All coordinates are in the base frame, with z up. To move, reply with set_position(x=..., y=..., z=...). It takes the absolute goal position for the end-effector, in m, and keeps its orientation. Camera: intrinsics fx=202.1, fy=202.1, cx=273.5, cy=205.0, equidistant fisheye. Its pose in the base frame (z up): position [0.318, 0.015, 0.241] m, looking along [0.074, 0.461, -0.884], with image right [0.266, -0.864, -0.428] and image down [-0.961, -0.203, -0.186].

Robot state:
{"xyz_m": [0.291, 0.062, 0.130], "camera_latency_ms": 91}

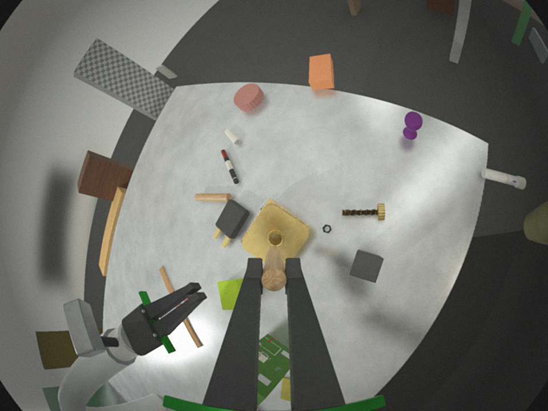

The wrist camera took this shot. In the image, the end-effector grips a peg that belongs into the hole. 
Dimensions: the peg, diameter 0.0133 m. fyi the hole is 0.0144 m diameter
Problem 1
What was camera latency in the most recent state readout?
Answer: 91 ms
